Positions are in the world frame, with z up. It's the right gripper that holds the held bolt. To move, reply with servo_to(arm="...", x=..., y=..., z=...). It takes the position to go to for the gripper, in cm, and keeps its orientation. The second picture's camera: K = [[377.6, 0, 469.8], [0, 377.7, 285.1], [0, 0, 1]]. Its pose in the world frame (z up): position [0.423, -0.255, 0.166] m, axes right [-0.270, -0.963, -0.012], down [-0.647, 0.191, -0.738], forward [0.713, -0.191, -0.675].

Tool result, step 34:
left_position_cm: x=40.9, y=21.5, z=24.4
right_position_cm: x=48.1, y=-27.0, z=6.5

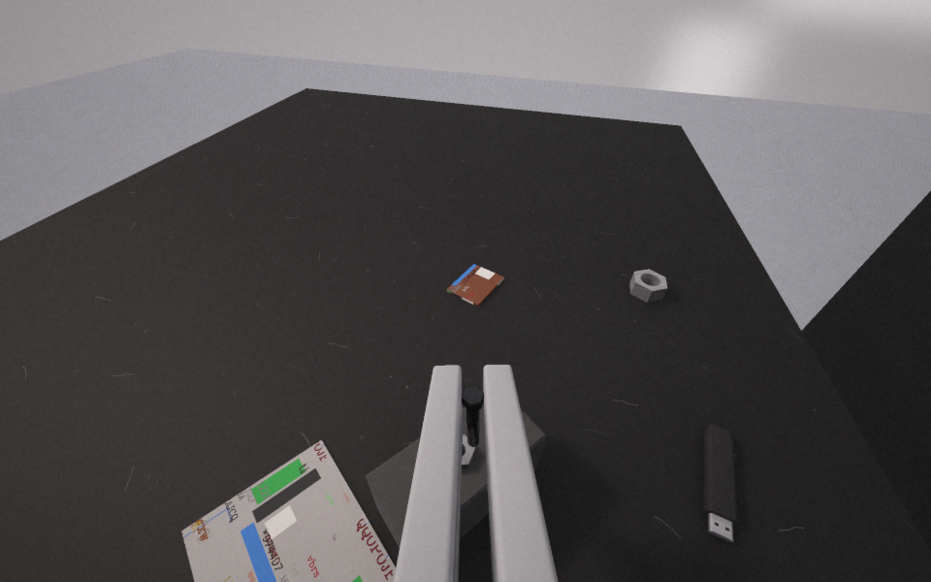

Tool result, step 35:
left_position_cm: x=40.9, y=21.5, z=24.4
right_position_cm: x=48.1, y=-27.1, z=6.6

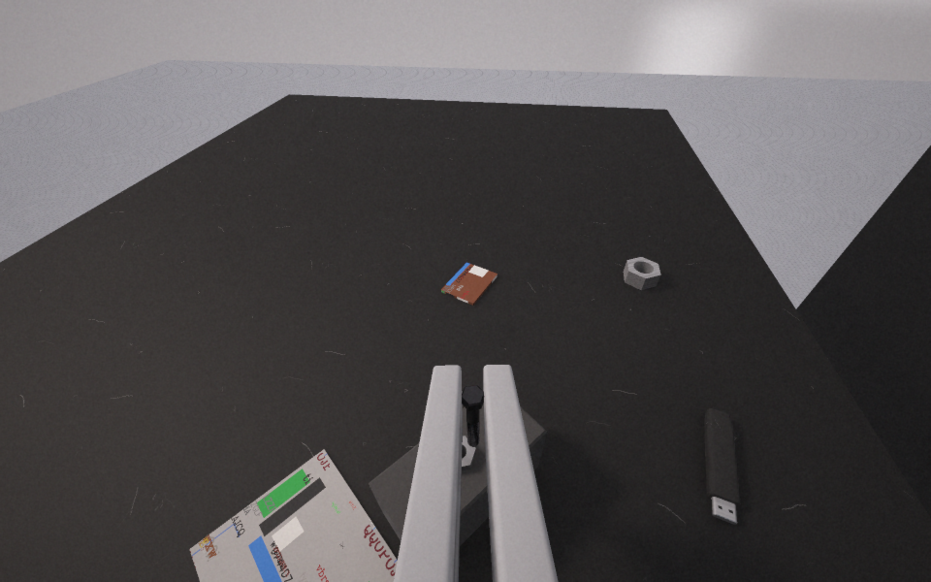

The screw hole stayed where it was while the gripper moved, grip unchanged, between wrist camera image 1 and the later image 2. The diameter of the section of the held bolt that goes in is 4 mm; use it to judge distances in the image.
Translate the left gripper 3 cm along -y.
servo_to(arm="left", x=40.9, y=18.5, z=24.4)
